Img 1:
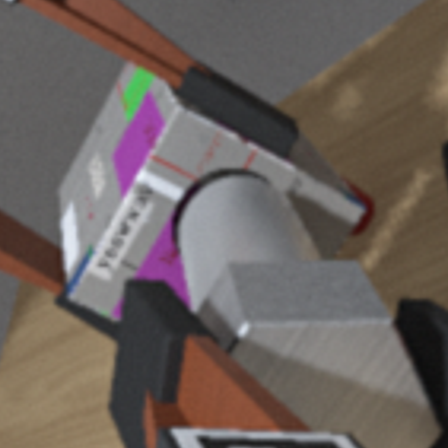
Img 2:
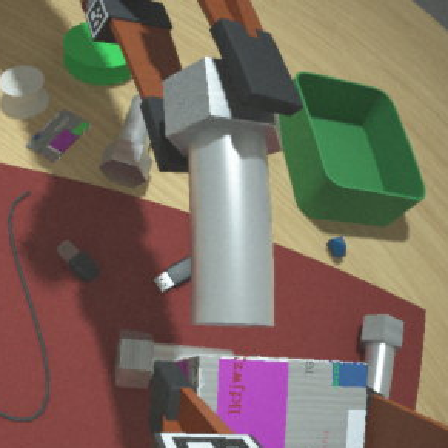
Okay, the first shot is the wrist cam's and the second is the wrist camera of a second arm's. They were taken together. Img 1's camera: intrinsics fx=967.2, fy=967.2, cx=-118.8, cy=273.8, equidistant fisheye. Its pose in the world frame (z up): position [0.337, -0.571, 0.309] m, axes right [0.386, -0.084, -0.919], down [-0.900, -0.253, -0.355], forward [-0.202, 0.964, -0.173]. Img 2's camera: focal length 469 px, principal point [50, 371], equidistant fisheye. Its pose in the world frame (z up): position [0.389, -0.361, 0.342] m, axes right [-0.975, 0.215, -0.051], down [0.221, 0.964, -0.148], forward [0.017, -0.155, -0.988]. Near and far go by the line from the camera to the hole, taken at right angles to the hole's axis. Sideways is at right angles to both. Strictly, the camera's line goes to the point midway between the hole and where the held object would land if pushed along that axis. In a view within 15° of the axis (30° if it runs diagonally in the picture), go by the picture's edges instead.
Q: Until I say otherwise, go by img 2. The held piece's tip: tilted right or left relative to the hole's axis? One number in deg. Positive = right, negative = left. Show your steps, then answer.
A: Tip at [232, 325]
50 mm back along its center line: [228, 170]
If it were straight, that would be at [226, 175]
The difference has a component of 2.1 px right
At about 3.01 px/mm, that's 2.1 / 3.01 = 0.7 mm
Its back end leans asin(0.7 / 50) = 1° that way, so its tip points left
So: -1
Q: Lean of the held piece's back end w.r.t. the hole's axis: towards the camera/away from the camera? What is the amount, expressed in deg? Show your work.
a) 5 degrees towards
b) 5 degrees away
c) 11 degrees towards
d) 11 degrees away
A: Tip at [232, 325]
50 mm back along its center line: [228, 170]
If it were straight, that would be at [226, 175]
The difference has a component of 5.9 px towards the camera
At about 1.3 px/mm, that's 5.9 / 1.3 = 4.5 mm
Its back end leans asin(4.5 / 50) = 5° that way, so its tip points away from the camera
So: a
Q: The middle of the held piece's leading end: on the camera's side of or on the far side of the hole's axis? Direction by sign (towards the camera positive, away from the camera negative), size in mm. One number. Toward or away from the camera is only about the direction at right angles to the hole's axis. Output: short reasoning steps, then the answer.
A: Img 2: tip at [232, 325], hole at [235, 361]
Img 1: tip at [239, 234], hole at [229, 224]
Let g be the gap along the axis, d the offset away from img 2's camera, and s the offset to the right in img 2
s ≈ -1.4 mm
In img 2 it looks 11.0 mm out along the axis: 1.0 g - 0.06 d = 11.0
In img 1 it looks 2.9 mm out along the axis: 0.43 g + 0.87 d + 0.23 s = 2.9
Solving: g = 10.9 mm, d = -1.7 mm
So: +1.7
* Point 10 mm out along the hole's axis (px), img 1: [238, 242]
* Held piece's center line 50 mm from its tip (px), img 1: [276, 337]
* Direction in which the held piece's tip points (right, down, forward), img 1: [0.21, -0.38, 0.90]
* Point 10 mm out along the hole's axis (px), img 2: [236, 328]
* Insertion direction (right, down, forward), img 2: [-0.04, 1.00, -0.02]
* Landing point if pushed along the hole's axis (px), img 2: [231, 360]
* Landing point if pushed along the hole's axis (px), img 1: [229, 215]
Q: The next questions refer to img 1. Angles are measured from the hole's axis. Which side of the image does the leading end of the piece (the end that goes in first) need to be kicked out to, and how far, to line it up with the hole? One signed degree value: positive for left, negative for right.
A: 2°
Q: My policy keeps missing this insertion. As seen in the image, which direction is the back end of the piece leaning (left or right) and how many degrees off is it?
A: Left, 2 degrees
